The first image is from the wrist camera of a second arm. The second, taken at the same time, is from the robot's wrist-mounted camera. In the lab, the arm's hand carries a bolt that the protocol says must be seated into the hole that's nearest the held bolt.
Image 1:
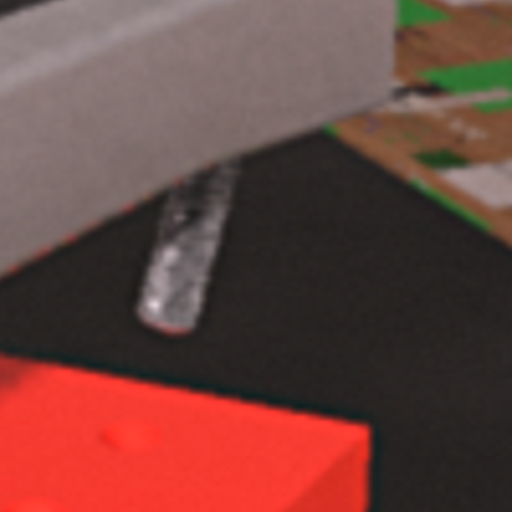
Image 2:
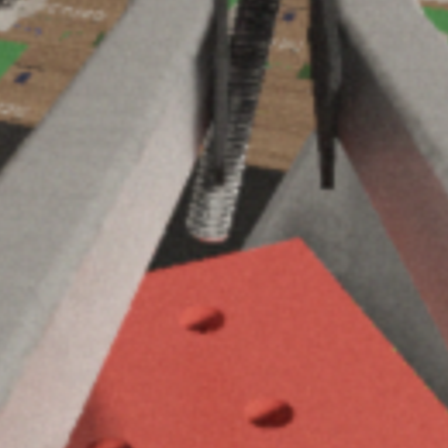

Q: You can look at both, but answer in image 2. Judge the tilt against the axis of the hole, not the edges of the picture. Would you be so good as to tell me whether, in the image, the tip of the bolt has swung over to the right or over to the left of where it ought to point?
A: It has swung 11° over to the left.
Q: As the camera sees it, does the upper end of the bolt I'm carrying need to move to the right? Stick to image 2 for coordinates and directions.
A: No
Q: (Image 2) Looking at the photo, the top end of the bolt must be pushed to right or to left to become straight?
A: left
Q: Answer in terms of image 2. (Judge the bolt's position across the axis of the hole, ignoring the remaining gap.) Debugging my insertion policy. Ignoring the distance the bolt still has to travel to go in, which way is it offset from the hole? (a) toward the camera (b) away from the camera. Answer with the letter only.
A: b
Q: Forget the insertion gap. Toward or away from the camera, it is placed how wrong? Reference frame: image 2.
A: Too far away from the camera
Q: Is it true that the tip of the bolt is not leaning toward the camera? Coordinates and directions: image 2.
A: No
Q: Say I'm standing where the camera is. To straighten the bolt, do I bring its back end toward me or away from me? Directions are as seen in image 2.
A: Toward
